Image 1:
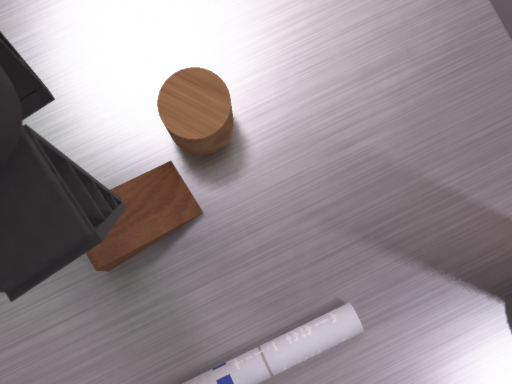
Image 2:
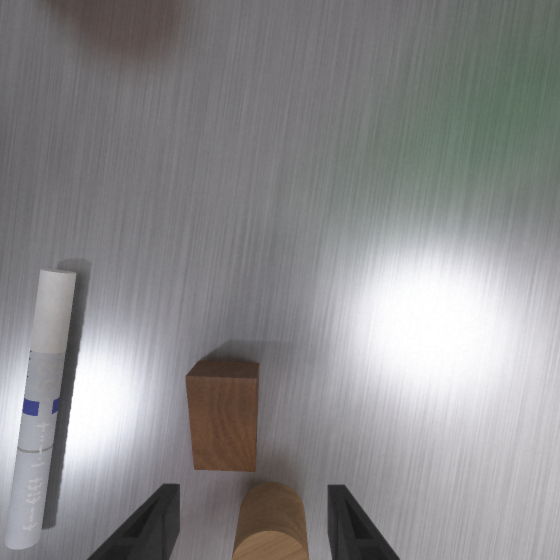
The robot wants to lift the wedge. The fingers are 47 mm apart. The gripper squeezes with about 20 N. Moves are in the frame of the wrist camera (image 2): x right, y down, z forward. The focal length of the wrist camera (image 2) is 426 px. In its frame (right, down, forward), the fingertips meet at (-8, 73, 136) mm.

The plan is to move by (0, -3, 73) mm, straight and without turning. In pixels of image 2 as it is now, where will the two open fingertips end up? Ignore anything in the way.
(215, 421) and (311, 421)

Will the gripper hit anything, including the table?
Yes

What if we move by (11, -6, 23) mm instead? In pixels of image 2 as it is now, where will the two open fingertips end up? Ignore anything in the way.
(222, 458) and (349, 459)

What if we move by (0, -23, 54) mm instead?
(208, 391) and (313, 392)

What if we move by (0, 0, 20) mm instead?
(192, 478) and (321, 478)

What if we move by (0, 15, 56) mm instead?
(209, 474) and (313, 474)

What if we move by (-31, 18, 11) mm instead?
(98, 543) and (235, 543)

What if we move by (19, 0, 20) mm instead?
(245, 478) and (373, 478)

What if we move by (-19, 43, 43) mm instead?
(158, 554) and (270, 554)

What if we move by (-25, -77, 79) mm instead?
(167, 271) and (260, 272)
